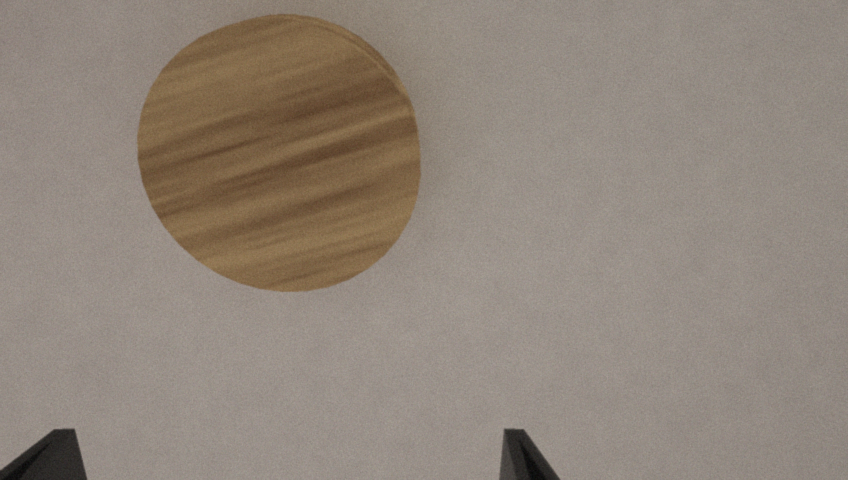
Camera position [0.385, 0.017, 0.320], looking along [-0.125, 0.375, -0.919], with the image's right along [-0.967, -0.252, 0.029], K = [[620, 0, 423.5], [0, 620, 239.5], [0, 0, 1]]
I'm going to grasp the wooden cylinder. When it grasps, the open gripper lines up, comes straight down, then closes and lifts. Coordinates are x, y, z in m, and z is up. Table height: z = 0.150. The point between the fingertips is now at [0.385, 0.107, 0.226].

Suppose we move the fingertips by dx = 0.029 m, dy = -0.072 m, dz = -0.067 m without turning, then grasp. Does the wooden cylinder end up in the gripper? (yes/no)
no
